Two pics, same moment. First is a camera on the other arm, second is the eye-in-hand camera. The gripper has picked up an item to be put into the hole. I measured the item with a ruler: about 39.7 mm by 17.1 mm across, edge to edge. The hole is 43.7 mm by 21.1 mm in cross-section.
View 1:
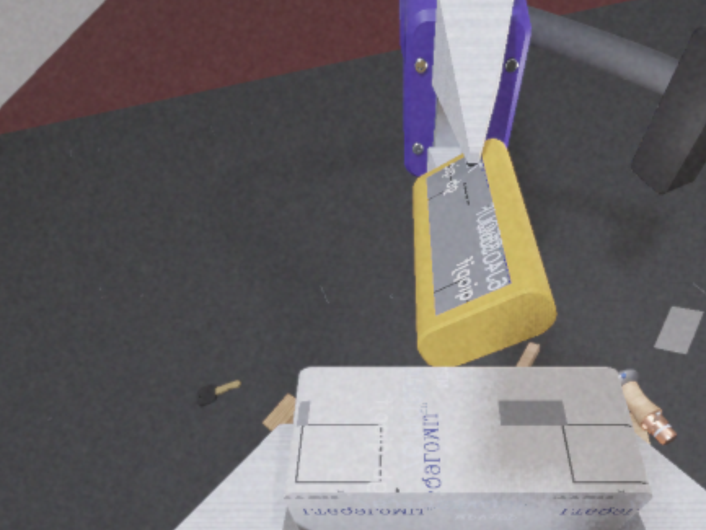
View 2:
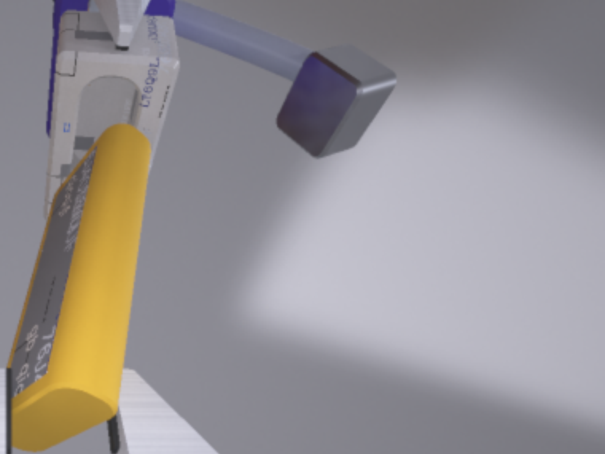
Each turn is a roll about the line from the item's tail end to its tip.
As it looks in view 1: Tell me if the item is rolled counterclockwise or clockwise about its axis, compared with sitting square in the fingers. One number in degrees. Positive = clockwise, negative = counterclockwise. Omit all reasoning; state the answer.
-29

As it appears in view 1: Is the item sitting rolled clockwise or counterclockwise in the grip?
counterclockwise

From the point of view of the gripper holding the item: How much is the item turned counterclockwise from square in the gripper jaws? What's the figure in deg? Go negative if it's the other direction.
-29
